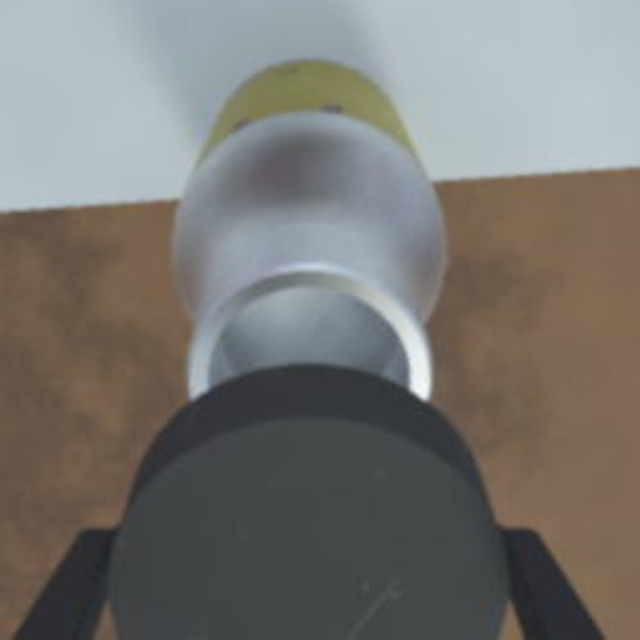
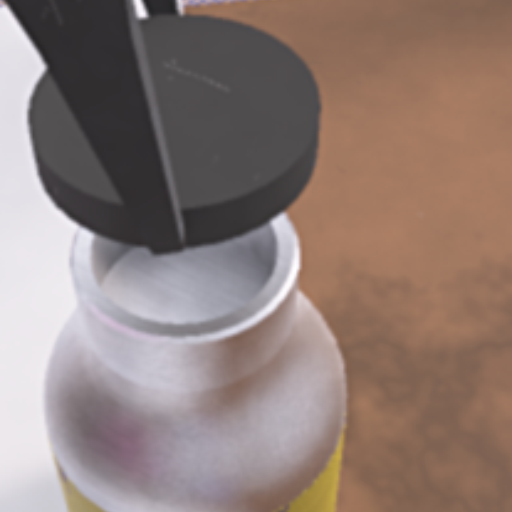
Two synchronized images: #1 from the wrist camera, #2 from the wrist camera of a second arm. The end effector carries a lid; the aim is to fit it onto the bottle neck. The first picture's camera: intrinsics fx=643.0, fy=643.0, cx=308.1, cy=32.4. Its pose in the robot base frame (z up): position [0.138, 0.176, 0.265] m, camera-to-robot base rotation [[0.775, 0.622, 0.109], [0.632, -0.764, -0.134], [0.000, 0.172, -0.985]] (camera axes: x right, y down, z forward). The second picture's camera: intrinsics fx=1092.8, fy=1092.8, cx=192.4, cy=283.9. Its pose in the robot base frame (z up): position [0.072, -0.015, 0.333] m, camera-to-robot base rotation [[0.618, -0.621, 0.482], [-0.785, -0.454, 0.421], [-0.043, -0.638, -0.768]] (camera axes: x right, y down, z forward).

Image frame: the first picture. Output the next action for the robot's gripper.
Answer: It's lined up and straight, so slide it straight on.
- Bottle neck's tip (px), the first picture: (309, 380)
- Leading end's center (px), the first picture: (308, 522)
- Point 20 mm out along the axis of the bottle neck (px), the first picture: (309, 455)
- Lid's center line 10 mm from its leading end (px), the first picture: (308, 582)
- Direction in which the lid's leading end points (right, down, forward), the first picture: [0.00, -0.18, 0.98]
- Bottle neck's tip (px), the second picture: (183, 248)
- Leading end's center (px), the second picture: (176, 145)
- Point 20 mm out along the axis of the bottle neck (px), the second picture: (179, 189)
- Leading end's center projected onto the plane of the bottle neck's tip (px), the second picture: (184, 249)
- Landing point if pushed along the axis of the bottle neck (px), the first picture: (308, 381)
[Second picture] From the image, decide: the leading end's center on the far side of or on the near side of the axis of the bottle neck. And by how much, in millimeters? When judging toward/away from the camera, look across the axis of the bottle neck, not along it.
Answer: 0.2 mm to the near side
